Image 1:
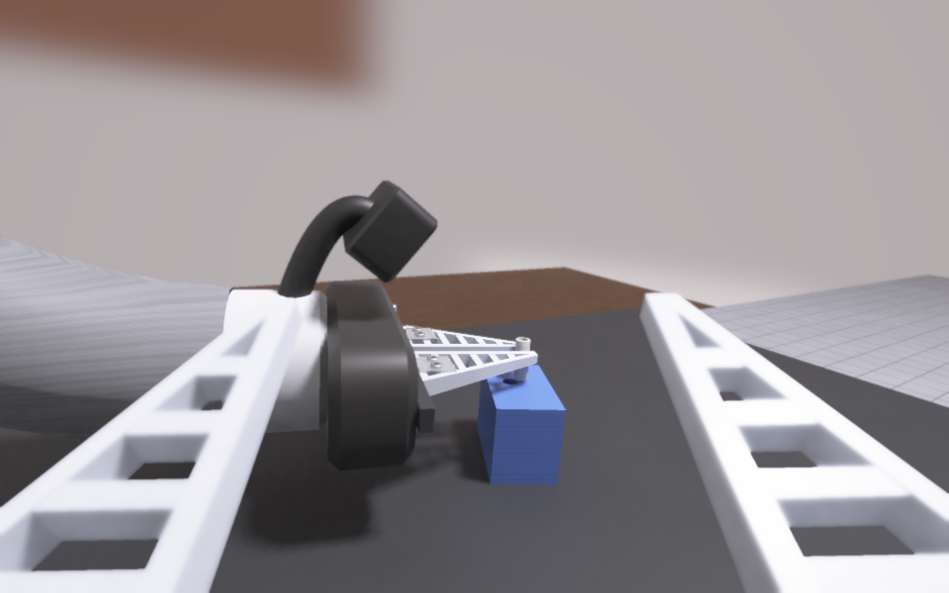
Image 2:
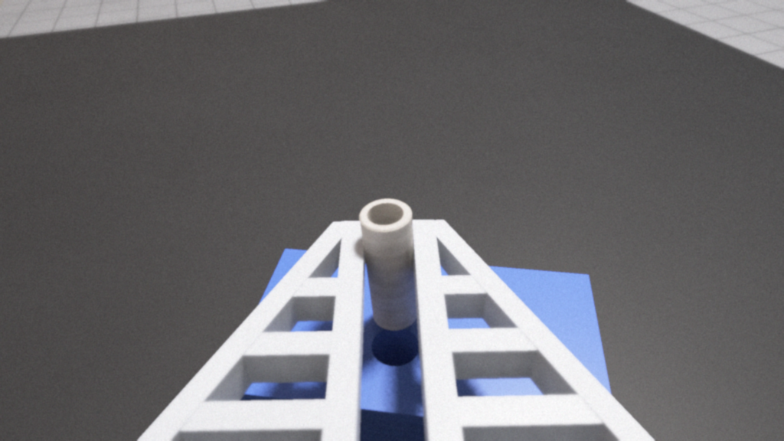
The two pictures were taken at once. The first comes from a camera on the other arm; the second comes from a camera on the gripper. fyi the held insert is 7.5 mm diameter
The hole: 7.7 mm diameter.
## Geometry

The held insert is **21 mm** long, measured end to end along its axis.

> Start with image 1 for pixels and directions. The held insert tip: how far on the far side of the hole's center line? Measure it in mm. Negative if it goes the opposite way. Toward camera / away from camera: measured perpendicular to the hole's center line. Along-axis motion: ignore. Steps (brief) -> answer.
Image 1: leading end at (520, 378), hole at (510, 381)
Image 2: leading end at (395, 312), hole at (395, 346)
Let g be the gap along the axis, d the offset away from image 1's camera, and s the offset to the right in image 1
s ≈ 5.2 mm
In image 1 it looks 2.3 mm out along the axis: 0.93 g + 0.38 d = 2.3
In image 2 it looks 0.2 mm across the axis (right is positive): -0.92 d + 0.38 s = 0.2
Solving: g = 1.7 mm, d = 1.9 mm
So: 1.9
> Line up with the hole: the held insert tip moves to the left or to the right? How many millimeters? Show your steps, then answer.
Leading end at (520, 378), hole at (510, 381)
Gap along the axis ≈ 1.8 mm
Pushed straight in, it lands at (520, 381)
Its miss has a component of 10.0 px to the right
Scale that way ≈ 1.94 px/mm
Offset = 10.0 / 1.94 = 5.2 mm
So: Left, 5.2 mm
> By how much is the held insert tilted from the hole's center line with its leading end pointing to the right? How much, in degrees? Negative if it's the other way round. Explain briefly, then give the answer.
Leading end at (520, 378)
20 mm back along its center line: (522, 340)
If it were straight, that would be at (523, 341)
The difference has a component of 1.0 px to the left
At about 1.97 px/mm, that's 1.0 / 1.97 = 0.5 mm
Its top leans asin(0.5 / 20) = 1° that way, so its leading end points to the right
So: 1
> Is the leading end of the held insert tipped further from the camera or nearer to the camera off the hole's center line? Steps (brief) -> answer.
Leading end at (520, 378)
20 mm back along its center line: (522, 340)
If it were straight, that would be at (523, 341)
The difference has a component of 0.5 px further from the camera
At about 0.6 px/mm, that's 0.5 / 0.6 = 0.8 mm
Its top leans asin(0.8 / 20) = 2° that way, so its leading end points nearer to the camera
So: Nearer
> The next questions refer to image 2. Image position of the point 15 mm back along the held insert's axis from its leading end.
(388, 244)
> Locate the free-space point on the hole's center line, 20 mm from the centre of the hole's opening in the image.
(392, 252)
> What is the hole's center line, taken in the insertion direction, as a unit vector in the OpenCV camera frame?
[0.03, 0.79, 0.62]
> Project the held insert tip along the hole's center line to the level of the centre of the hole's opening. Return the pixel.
(395, 319)
